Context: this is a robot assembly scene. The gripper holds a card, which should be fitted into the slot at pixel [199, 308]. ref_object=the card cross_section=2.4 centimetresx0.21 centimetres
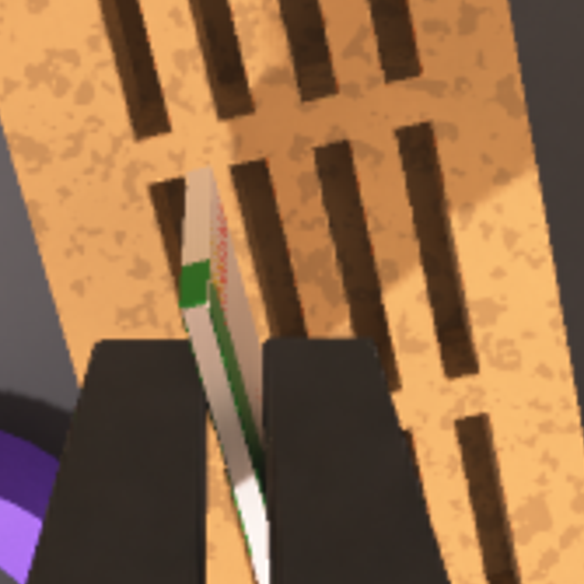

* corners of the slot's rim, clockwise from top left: (147, 185), (184, 176), (247, 424), (213, 431)
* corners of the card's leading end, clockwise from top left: (187, 170), (211, 165), (279, 414), (256, 419)
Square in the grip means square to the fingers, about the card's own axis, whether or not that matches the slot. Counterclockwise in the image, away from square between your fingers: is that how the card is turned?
Yes
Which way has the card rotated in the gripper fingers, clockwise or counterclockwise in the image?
Counterclockwise
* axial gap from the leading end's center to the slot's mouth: 9 mm
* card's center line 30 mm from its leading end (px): (237, 445)
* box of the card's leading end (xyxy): [187, 165, 279, 419]
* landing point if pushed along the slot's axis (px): (234, 260)
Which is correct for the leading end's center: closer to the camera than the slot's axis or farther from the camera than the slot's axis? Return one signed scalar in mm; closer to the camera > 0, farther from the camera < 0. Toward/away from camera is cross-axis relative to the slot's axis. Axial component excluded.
5
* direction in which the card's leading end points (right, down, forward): [-0.04, -0.40, 0.91]
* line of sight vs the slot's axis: 21°
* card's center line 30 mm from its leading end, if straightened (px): (237, 445)
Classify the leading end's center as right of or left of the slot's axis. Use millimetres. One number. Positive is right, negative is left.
3
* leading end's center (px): (234, 296)
